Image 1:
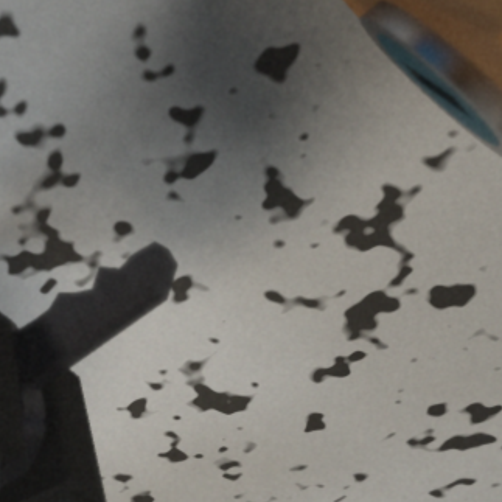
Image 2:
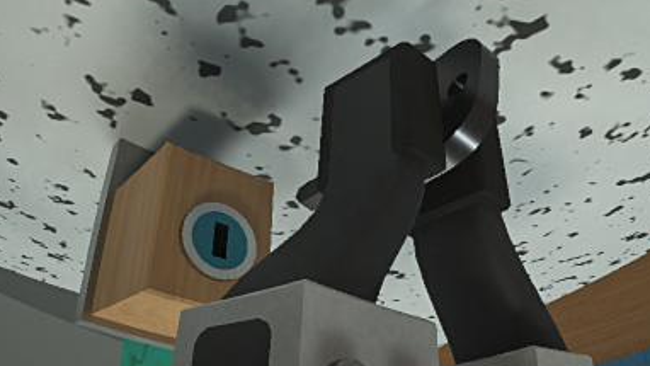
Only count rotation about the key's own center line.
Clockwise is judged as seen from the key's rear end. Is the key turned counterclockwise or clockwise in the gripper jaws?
Clockwise

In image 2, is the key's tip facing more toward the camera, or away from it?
Away

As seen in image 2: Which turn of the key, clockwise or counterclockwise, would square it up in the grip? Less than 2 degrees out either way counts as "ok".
Counterclockwise
